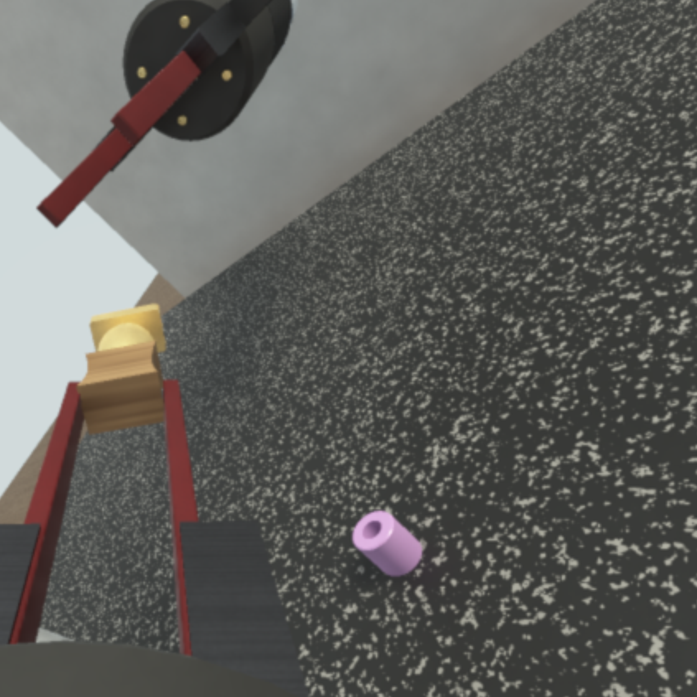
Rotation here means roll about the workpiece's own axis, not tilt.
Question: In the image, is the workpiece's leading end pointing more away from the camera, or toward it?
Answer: away
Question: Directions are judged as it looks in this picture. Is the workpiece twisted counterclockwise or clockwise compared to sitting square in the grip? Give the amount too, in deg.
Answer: counterclockwise, 10°
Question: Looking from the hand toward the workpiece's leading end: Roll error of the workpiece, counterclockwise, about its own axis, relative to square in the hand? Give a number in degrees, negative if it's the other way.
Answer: +10
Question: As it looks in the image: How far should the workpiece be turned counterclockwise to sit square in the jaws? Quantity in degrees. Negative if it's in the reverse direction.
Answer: -10
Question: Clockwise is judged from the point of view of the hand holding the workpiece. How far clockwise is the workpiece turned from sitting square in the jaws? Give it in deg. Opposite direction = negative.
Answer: -10
